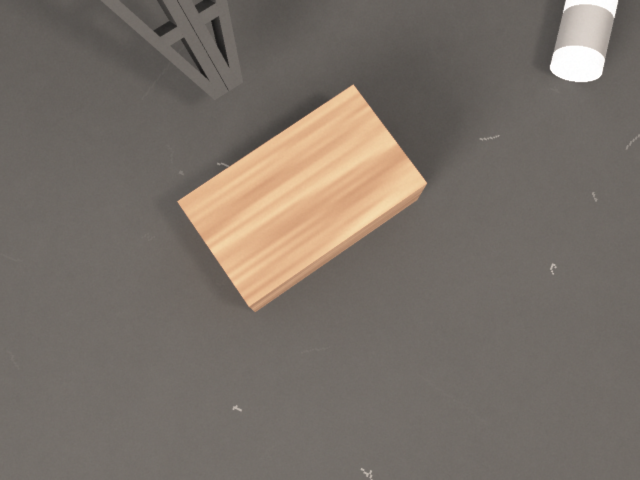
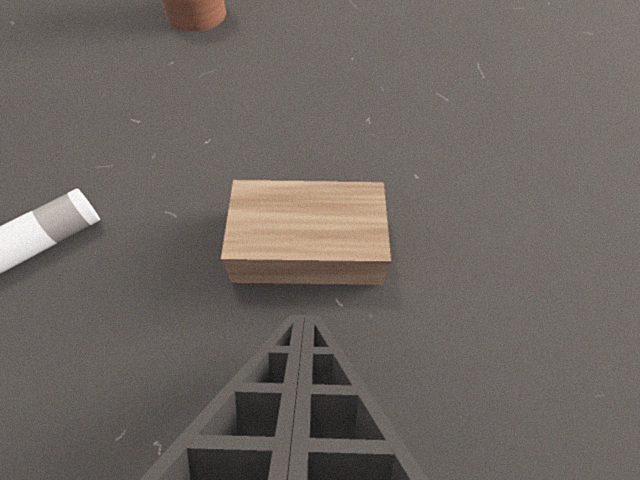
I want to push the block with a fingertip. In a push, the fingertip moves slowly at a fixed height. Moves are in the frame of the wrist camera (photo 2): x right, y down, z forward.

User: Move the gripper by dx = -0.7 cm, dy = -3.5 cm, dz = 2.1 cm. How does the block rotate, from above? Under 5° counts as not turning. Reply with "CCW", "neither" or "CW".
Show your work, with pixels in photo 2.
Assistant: The push goes from (304, 327) to (289, 229).
In photo 2, it goes mostly up.
The center of mass is at (307, 232). Projected to the push's height, it's at (307, 226).
The push's line passes left of the center of mass.
Pushing up, left of the center of mass, turns it clockwise.
Answer: CW

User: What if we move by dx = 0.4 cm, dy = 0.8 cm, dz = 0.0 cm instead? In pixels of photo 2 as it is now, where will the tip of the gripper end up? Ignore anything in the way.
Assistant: (314, 350)

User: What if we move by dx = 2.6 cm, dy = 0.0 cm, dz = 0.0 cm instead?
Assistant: (377, 327)

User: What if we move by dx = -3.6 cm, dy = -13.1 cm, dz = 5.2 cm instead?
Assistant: (234, 32)

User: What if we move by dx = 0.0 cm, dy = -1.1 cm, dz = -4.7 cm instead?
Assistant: (296, 326)
